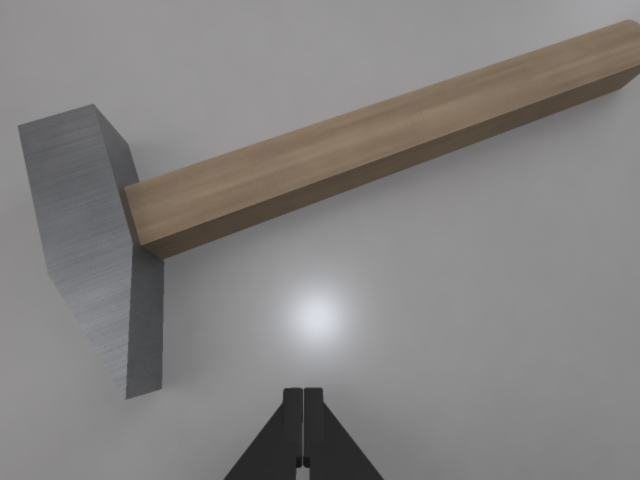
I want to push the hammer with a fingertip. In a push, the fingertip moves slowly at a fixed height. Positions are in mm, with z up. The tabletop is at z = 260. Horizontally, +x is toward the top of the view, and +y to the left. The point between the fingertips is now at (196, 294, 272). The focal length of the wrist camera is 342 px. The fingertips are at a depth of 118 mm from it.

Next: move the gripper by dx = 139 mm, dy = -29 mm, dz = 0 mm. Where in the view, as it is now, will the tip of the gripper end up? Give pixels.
(370, 71)

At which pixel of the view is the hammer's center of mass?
(150, 211)

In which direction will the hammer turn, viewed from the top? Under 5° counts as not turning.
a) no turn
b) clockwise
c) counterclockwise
c

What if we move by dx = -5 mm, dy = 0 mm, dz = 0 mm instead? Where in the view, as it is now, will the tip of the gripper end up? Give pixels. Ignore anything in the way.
(302, 409)

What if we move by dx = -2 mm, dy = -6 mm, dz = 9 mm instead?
(322, 404)
